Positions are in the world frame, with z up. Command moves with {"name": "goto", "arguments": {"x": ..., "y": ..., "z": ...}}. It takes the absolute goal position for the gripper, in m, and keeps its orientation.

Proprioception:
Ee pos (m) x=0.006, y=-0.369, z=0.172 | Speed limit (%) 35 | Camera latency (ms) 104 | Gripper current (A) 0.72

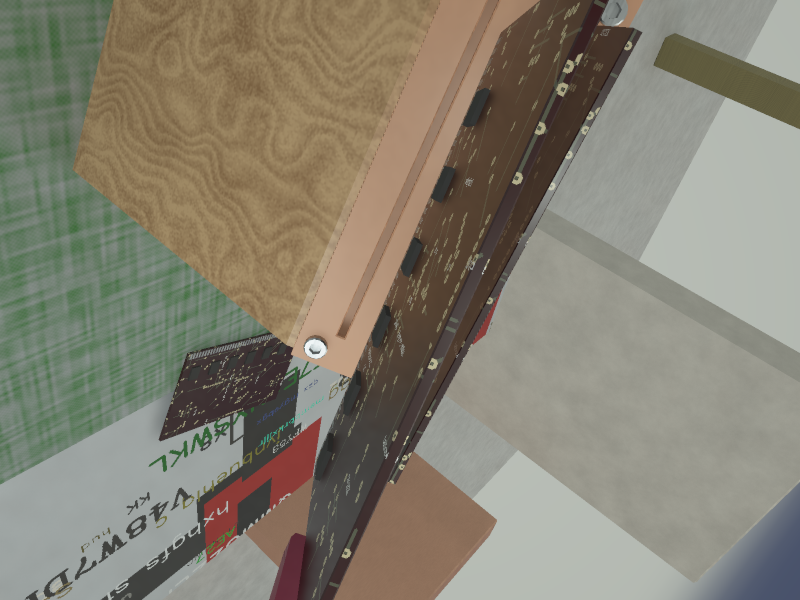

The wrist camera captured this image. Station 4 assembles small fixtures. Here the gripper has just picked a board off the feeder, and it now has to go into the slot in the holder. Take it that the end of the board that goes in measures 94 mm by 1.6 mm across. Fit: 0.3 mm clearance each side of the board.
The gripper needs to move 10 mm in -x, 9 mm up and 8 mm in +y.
{"name": "goto", "arguments": {"x": -0.004, "y": -0.361, "z": 0.181}}
